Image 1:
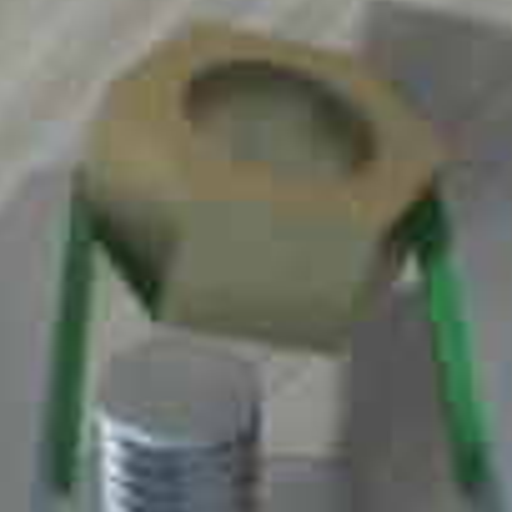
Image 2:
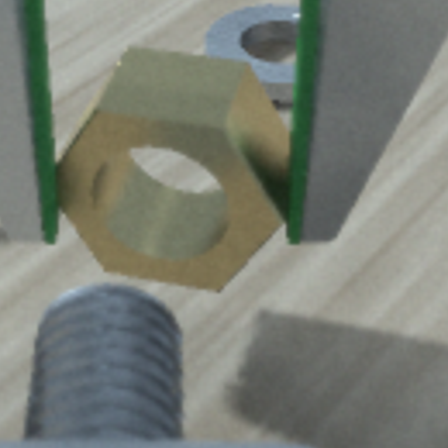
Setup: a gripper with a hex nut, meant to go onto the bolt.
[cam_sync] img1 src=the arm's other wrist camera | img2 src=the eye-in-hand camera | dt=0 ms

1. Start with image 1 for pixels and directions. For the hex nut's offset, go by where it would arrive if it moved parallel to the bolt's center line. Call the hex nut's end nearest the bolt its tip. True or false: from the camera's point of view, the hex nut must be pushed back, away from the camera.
True

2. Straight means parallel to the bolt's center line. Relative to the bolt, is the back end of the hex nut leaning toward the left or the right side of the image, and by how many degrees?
Toward the right side, 14 degrees

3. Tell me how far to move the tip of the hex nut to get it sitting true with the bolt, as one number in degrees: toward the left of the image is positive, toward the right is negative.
-14°

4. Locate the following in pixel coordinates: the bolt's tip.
(178, 385)

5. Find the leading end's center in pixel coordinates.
(238, 244)

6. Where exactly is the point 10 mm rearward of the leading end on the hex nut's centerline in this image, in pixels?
(280, 121)

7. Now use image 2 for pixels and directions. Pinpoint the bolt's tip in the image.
(109, 333)

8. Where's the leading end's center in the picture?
(159, 205)

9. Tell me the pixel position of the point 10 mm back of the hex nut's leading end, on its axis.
(186, 140)

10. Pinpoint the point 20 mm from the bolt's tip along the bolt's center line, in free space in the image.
(118, 182)

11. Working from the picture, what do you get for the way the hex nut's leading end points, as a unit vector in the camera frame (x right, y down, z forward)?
[-0.27, 0.59, -0.76]

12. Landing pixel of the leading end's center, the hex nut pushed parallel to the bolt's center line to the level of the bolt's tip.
(158, 315)

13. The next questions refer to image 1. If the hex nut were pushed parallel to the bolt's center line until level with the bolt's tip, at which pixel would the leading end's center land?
(235, 405)
